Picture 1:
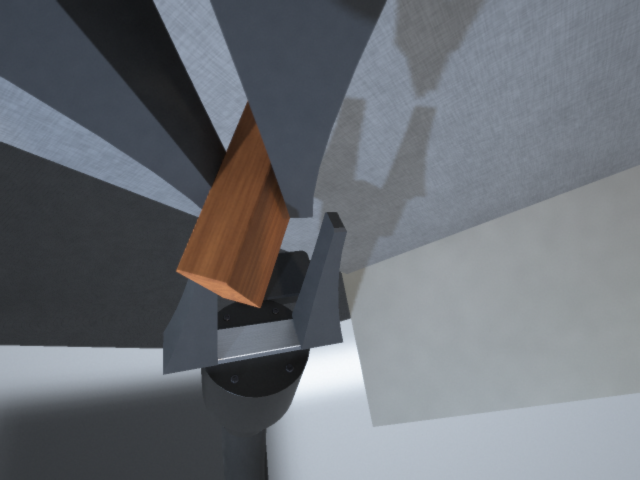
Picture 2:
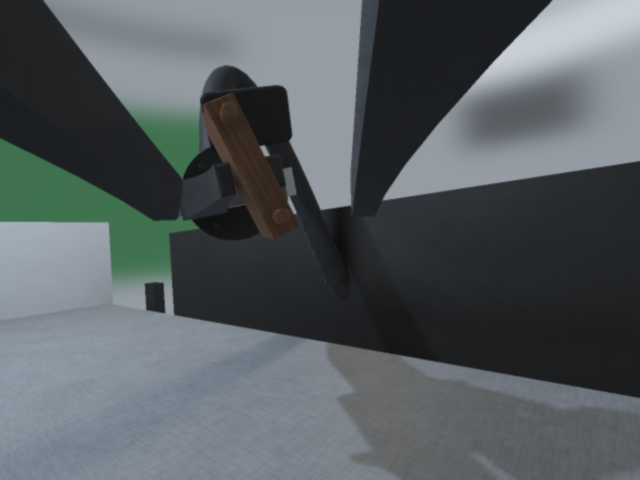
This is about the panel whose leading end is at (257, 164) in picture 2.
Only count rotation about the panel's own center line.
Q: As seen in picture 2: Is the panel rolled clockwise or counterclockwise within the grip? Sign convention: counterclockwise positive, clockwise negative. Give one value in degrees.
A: 15.5
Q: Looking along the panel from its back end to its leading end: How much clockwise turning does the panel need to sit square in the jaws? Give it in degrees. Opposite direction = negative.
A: -15.5
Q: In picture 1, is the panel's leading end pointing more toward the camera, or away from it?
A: away
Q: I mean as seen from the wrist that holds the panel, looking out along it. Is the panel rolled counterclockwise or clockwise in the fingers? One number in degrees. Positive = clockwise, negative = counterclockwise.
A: 15.5
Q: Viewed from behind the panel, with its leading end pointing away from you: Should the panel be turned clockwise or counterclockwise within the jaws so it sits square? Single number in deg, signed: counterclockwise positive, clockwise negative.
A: 15.5
